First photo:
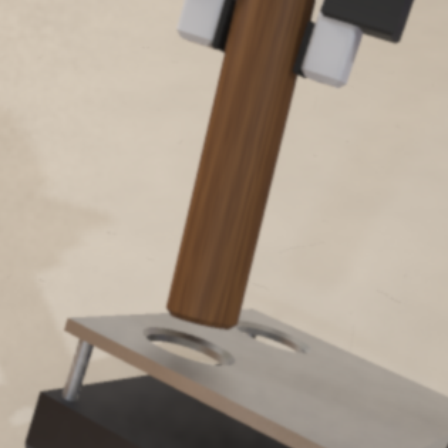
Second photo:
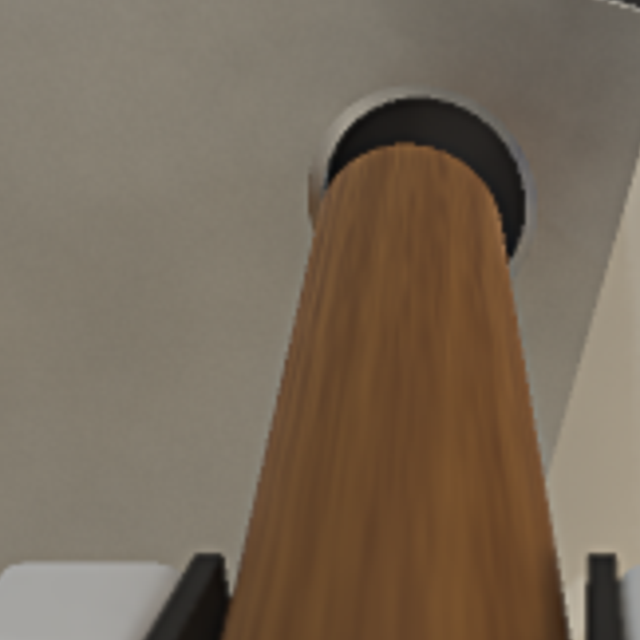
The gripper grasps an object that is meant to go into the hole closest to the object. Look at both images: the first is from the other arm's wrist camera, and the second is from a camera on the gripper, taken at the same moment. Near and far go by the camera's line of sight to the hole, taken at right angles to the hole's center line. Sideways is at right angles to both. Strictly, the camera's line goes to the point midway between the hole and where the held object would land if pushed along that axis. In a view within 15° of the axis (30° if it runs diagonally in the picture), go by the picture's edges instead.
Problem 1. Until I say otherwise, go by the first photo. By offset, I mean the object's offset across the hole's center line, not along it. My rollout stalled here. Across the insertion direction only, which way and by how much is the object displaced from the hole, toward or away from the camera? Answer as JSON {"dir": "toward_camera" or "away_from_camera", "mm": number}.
{"dir": "away_from_camera", "mm": 1}
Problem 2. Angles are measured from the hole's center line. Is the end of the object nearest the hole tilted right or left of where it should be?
right
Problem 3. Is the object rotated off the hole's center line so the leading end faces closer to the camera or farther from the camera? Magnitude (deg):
closer, 7°
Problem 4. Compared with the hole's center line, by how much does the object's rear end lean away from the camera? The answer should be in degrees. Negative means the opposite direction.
7
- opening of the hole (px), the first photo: (189, 345)
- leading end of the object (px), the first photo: (200, 321)
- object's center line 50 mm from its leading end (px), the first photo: (237, 167)
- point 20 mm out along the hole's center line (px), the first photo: (209, 287)
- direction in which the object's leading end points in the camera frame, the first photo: [-0.23, 0.96, 0.13]
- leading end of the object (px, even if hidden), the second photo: (410, 233)
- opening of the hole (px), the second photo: (422, 208)
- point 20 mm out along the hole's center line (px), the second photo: (402, 247)
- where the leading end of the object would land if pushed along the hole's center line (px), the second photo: (418, 217)
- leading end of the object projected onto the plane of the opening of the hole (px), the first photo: (192, 346)
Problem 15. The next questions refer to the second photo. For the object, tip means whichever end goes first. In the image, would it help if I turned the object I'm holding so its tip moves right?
Yes
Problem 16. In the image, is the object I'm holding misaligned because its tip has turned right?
No
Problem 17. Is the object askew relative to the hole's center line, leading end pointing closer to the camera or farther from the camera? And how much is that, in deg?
closer, 1°
